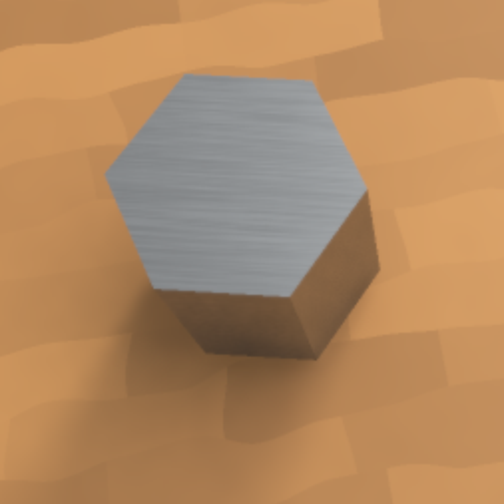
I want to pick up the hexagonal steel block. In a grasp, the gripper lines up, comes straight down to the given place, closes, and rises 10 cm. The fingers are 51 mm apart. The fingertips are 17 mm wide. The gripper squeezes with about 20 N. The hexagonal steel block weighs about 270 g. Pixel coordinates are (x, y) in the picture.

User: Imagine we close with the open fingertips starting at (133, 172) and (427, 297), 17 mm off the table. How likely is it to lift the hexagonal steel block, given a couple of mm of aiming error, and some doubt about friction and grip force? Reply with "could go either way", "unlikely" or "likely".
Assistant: likely
